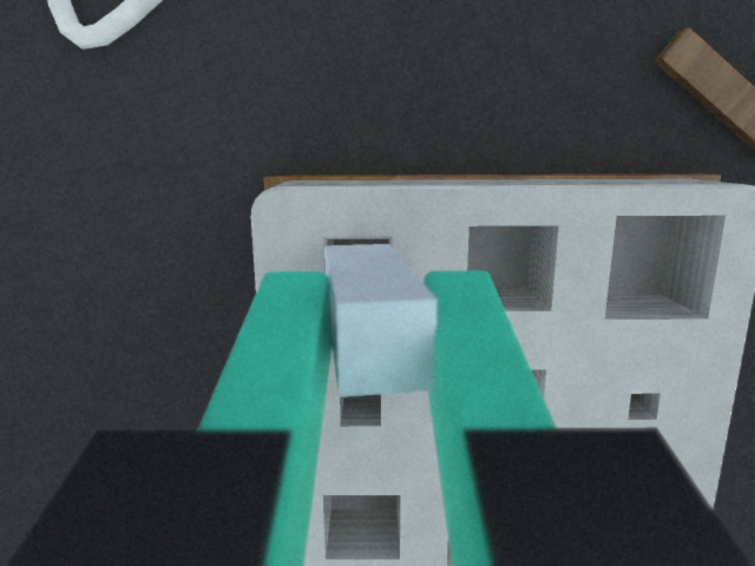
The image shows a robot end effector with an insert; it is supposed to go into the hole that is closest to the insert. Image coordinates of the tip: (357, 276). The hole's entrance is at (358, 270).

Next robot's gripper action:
Swing the insert's rear end 8° left, pivoting on its tip. Then push it straight in.
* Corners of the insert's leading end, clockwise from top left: (324, 245), (389, 243), (389, 305), (326, 307)
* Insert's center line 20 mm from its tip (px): (366, 298)
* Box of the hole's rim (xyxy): [326, 239, 390, 300]
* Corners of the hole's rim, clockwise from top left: (326, 239), (390, 239), (389, 300), (328, 300)
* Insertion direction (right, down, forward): [0.00, -0.26, 0.97]
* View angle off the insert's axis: 15°

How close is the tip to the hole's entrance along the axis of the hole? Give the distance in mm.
Hard to tell from nearly end-on: probably 2 to 16 mm. A look from the side would help.
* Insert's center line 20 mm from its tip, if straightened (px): (354, 298)
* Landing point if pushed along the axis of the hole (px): (358, 270)
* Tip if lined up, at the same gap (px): (357, 275)
